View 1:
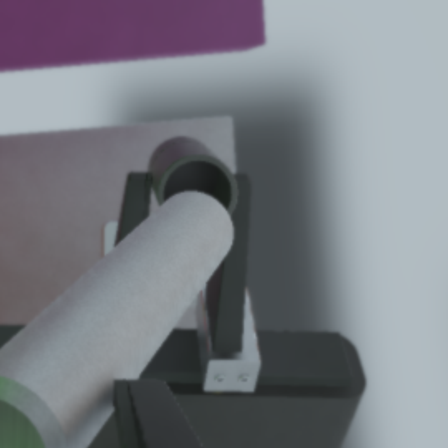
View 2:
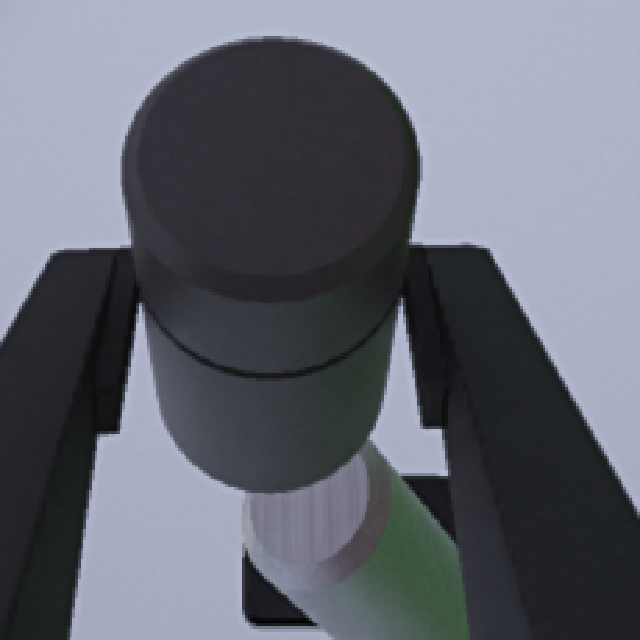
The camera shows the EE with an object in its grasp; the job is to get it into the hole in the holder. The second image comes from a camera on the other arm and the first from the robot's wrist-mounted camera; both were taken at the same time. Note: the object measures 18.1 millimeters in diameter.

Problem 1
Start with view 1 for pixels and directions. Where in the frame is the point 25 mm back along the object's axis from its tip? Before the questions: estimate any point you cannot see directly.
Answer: x=162, y=265
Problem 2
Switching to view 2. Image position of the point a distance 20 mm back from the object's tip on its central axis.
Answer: x=370, y=562
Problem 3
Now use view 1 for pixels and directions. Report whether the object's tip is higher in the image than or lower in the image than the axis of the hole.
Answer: lower
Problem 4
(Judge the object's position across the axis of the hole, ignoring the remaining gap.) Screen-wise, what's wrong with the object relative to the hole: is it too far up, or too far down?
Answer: It's too far down on the screen.
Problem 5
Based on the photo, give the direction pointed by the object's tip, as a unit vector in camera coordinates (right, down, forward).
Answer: [0.41, -0.25, 0.88]
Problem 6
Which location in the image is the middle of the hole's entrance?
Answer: x=197, y=194
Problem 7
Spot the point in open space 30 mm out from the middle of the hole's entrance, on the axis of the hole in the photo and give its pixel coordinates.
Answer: x=214, y=219
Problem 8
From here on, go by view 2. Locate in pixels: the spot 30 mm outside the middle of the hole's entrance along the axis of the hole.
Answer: x=271, y=479
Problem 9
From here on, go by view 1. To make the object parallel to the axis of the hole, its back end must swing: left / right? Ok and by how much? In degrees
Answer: 23° right
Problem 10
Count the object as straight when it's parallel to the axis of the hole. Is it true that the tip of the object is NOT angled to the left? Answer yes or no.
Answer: yes
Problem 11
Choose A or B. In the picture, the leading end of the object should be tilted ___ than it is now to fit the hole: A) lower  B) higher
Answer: A
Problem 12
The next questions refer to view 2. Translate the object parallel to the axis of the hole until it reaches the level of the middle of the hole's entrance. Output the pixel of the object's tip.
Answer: x=316, y=389
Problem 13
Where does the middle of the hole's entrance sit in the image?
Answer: x=271, y=373
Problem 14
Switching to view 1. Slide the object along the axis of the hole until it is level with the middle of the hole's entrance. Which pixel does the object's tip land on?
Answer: x=181, y=199
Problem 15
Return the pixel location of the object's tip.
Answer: x=196, y=227
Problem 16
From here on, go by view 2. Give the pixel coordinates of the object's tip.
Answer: x=309, y=496
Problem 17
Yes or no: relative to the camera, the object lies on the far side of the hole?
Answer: No
